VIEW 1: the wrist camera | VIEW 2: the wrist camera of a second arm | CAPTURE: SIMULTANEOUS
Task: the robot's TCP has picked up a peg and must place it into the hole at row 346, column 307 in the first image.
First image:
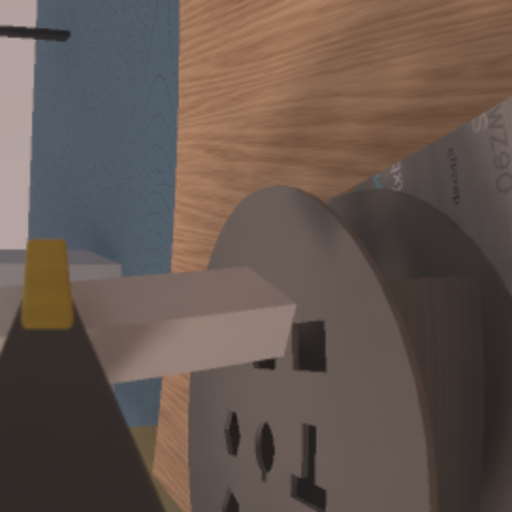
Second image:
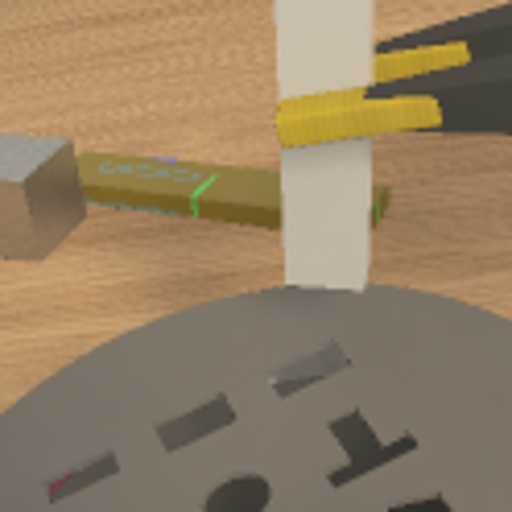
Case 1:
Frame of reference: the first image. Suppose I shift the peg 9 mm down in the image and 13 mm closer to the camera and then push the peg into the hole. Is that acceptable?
No. That move goes the wrong way. Swing the peg's back end 4.7 degrees up in the image and 12.2 degrees farther from the camera, pivoting on its tip. Roll it 31.6 degrees counterclockwise, as seen from its back end. Move the peg 9 mm down in the image and 13 mm farther from the camera. Then push it straight in.
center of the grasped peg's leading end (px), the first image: [270, 309]
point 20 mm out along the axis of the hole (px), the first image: [231, 351]
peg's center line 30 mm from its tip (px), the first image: [142, 324]
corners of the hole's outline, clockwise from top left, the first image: [291, 323], [324, 319], [326, 372], [292, 370]
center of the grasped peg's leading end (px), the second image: [327, 277]
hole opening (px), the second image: [307, 368]
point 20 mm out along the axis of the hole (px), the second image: [285, 303]
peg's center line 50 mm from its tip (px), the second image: [326, 87]
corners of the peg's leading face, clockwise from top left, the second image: [297, 263], [363, 268], [359, 291], [291, 286]
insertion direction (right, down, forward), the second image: [0.25, 0.72, 0.64]
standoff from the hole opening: 15 mm
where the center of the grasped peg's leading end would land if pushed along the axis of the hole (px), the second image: [342, 326]
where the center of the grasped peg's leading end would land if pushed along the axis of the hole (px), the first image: [332, 306]

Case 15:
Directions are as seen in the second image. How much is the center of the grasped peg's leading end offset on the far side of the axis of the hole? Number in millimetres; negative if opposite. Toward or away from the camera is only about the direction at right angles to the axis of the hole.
11

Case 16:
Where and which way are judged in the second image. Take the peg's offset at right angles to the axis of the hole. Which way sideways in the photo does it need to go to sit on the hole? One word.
left

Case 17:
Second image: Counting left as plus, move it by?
11 mm
